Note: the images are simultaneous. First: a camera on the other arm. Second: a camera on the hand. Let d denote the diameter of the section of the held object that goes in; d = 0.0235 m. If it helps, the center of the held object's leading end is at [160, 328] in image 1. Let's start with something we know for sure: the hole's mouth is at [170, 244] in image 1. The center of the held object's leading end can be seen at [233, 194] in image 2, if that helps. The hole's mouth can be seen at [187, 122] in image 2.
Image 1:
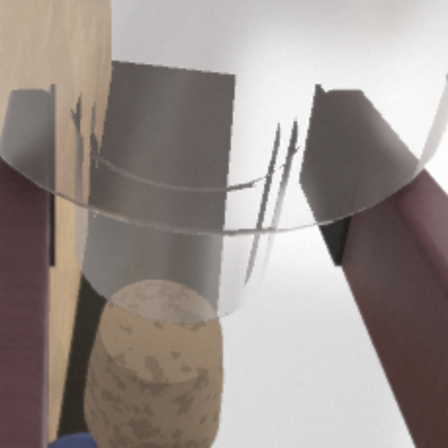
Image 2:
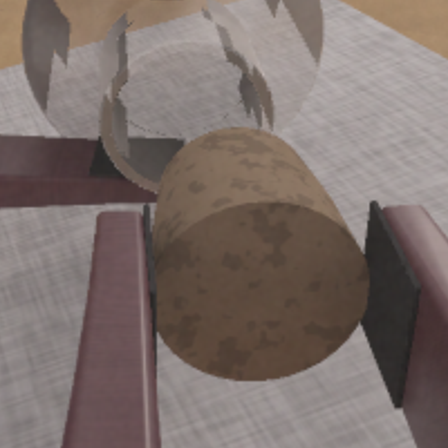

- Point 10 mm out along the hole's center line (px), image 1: [164, 289]
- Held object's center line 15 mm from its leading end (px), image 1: [154, 380]
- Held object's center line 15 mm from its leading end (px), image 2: [249, 256]
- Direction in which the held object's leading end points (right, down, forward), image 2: [-0.01, -0.46, 0.89]
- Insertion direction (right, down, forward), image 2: [-0.01, -0.46, 0.89]
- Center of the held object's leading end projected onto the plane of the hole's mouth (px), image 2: [213, 116]
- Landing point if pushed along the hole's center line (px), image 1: [173, 222]
